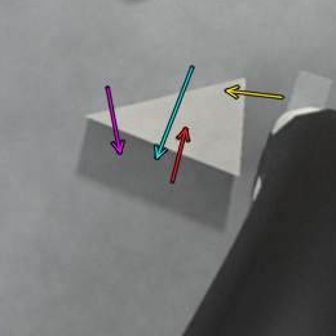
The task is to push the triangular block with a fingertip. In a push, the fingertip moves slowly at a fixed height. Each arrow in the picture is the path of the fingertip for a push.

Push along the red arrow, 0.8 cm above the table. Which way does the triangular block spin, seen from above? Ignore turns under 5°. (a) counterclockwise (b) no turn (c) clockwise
b
